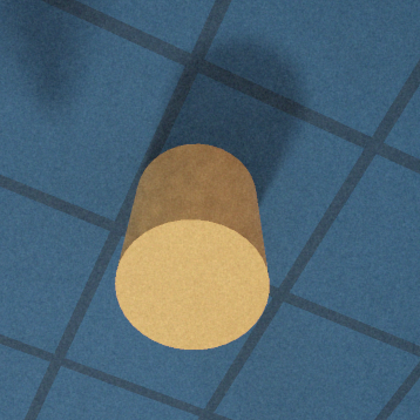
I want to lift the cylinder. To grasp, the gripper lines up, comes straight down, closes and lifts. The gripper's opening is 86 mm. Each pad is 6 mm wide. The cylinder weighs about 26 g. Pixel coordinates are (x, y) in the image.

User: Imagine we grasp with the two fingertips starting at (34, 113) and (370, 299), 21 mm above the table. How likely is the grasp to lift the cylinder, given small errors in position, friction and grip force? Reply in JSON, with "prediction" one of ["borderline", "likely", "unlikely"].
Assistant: {"prediction": "borderline"}
